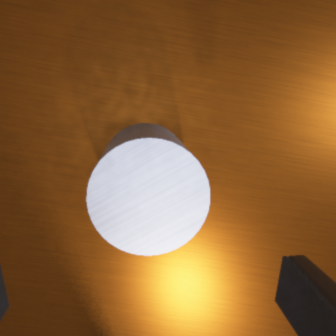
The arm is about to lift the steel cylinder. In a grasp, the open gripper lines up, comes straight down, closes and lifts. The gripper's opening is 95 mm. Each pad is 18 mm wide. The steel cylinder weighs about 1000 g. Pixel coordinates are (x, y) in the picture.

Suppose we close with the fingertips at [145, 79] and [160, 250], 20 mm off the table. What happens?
It's held firmly, and lifts cleanly.
